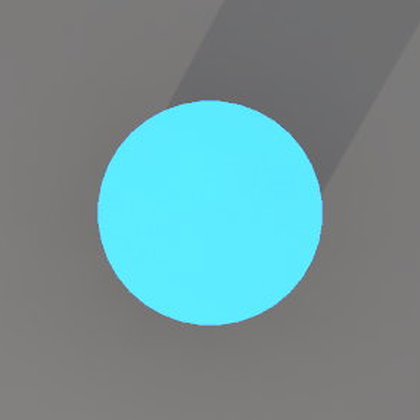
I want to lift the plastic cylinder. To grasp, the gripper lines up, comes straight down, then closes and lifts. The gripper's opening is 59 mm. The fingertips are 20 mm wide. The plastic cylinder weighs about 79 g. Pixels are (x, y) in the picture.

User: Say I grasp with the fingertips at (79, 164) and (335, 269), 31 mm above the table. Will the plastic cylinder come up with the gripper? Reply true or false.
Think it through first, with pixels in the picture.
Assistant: Way in: clear.
The fingers overlap it by 34 mm from their tips.
Width at the pads: 41 mm
Once gripped, the pads press on it head-on.
Weight: about 79 g
Center of mass: (205, 219), 1 mm horizontally from the middle of where it's gripped
The pads can hold that.
Answer: true
